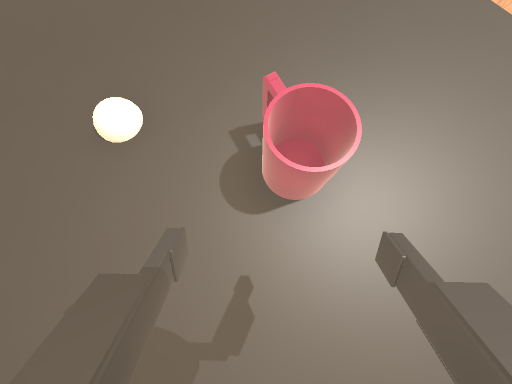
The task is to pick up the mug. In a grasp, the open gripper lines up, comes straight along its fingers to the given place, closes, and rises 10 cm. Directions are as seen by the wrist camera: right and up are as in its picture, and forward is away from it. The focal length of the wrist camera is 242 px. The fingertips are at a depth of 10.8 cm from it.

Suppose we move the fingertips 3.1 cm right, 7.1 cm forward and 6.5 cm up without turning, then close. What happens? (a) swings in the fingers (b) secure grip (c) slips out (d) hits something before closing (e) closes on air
b

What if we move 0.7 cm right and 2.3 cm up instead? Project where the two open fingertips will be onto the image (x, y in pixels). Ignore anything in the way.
(201, 189) and (393, 192)

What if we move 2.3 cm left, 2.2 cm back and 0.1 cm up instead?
(103, 250) and (344, 255)

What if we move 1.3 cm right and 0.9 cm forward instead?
(218, 237) and (395, 241)

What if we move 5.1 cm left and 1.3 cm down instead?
(73, 269) and (262, 273)

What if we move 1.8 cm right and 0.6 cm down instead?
(226, 253) and (418, 258)

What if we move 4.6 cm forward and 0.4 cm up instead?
(207, 220) and (341, 223)

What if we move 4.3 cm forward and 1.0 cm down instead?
(206, 242) and (343, 245)

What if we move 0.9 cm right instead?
(206, 241) and (398, 245)
